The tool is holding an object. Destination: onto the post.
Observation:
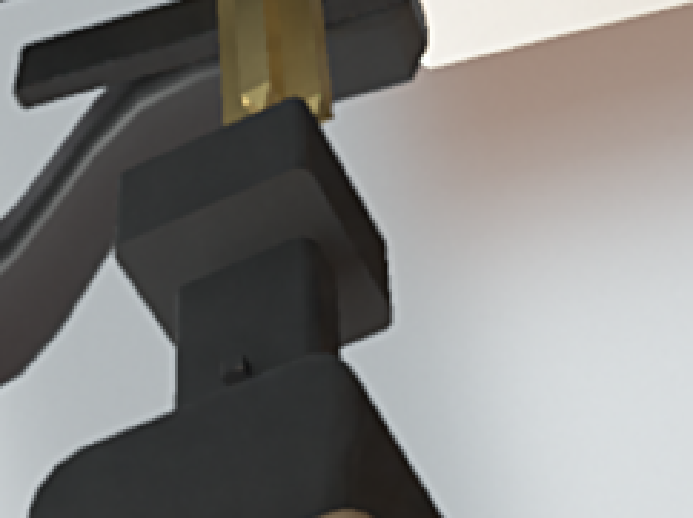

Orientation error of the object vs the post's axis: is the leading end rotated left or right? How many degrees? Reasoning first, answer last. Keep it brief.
Leading end at [254, 211]
20 mm back along its center line: [258, 411]
If it were straight, that would be at [268, 417]
The difference has a component of 9.1 px left
At about 17.45 px/mm, that's 9.1 / 17.45 = 0.5 mm
Its tail end leans asin(0.5 / 20) = 1° that way, so its leading end points right
=> 1 deg right
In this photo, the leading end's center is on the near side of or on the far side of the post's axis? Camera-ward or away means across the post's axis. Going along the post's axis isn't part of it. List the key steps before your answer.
Leading end at [254, 211], post at [280, 138]
Gap along the axis ≈ 11.8 mm
Pushed straight on, it lands at [247, 108]
Its miss has a component of 32.3 px to the near side
Scale that way ≈ 12.51 px/mm
Offset = 32.3 / 12.51 = 2.6 mm
=> Near side
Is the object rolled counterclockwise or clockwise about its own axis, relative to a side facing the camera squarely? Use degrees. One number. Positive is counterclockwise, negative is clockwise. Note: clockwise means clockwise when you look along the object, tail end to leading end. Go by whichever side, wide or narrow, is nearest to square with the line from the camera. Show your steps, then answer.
Across its leading end, its midline runs from [163, 250] to [348, 171]
Square to the camera, that would run from [150, 213] to [358, 209]
So it's rolled about 26° counterclockwise
=> 26
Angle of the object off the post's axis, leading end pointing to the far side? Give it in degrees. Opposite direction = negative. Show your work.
Leading end at [254, 211]
20 mm back along its center line: [258, 411]
If it were straight, that would be at [268, 417]
The difference has a component of 6.8 px to the near side
At about 13.19 px/mm, that's 6.8 / 13.19 = 0.5 mm
Its tail end leans asin(0.5 / 20) = 1° that way, so its leading end points to the far side
=> 1
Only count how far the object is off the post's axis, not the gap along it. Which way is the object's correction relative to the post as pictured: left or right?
Right
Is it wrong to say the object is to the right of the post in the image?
Yes
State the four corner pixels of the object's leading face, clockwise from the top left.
[112, 173], [301, 88], [391, 248], [211, 323]
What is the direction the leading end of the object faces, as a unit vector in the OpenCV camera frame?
[-0.03, -0.70, 0.71]
